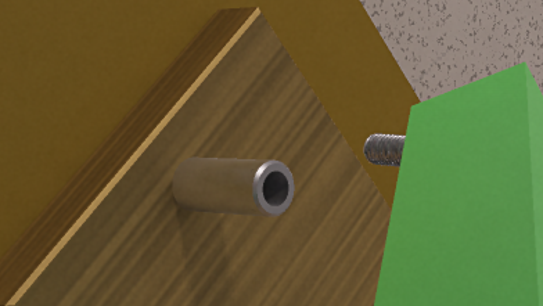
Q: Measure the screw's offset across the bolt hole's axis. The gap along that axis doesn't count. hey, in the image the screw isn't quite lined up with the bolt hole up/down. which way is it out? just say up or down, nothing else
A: up

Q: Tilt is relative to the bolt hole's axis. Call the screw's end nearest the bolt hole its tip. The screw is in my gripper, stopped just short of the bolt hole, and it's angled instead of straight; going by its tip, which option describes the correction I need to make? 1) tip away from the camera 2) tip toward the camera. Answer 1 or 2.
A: 2

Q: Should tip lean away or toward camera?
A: toward

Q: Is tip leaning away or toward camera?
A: away

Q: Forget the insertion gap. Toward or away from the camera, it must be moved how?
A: Toward the camera

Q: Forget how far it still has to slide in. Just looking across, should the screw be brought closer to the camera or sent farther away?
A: closer

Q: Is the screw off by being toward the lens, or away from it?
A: Away from the lens, 5.1 mm.
